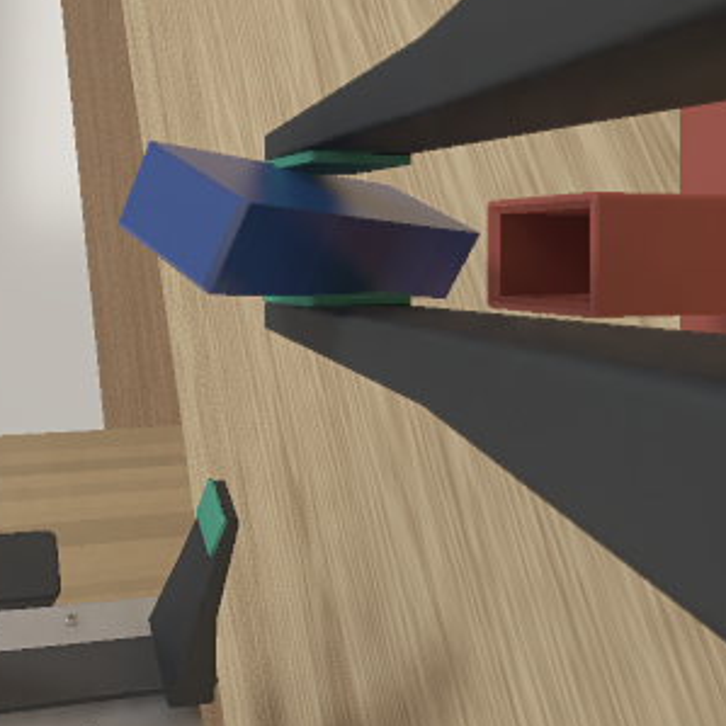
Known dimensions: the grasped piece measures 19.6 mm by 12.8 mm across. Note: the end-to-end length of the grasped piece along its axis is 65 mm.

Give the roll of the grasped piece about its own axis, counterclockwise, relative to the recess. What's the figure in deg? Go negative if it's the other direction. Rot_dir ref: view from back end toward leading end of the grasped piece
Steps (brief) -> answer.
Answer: Across its leading end, its midline runs from x=406, y=266 to x=433, y=213
Matched to the recess, that would run from x=418, y=270 to x=420, y=210
So it's rolled about 27° clockwise
Answer: -27

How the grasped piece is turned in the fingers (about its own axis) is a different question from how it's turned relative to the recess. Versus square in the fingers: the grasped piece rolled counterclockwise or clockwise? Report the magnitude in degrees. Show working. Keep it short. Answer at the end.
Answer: Across its leading end, its midline runs from x=406, y=266 to x=433, y=213
Square in the fingers, that would run from x=419, y=270 to x=420, y=210
So it's rolled about 28° clockwise
Answer: 28° clockwise

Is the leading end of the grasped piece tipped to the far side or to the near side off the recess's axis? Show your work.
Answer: If it were straight, the grasped piece would be seen about 57° from end-on
It's seen about 28° from end-on
Its back end leans 57 - 28 = 29° to the near side, so its leading end points to the far side
Answer: Far side

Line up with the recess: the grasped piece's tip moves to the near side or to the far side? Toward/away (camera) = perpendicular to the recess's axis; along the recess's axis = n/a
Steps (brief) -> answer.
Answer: Leading end at x=419, y=240, recess at x=535, y=254
Gap along the axis ≈ 17.3 mm
Pushed straight in, it lands at x=501, y=240
Its miss has a component of 34.8 px to the far side
Scale that way ≈ 3.8 px/mm
Offset = 34.8 / 3.8 = 9.2 mm
Answer: Near side

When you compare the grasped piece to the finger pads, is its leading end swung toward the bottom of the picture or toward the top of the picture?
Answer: Down

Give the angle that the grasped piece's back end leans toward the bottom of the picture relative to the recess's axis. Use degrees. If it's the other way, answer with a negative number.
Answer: -3

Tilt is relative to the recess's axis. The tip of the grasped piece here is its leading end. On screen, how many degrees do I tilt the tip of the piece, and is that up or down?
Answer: 3°, up

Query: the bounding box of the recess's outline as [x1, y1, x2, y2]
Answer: [493, 207, 584, 302]

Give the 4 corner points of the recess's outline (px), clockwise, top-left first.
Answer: x=493, y=213, x=584, y=207, x=584, y=302, x=493, y=295

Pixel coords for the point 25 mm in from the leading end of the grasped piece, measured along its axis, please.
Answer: x=344, y=232

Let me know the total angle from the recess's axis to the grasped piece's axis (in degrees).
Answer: 29
